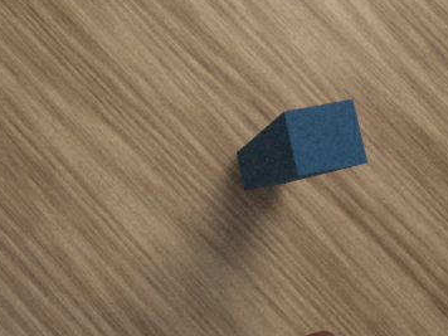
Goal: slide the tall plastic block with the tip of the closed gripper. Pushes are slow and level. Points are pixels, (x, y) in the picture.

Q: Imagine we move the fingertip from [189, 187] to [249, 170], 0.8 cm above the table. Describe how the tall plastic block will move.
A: It slides along with almost no turn.

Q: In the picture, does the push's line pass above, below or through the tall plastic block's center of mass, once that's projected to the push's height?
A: Through it

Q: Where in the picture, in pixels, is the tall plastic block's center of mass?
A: [285, 156]

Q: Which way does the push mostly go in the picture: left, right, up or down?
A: right
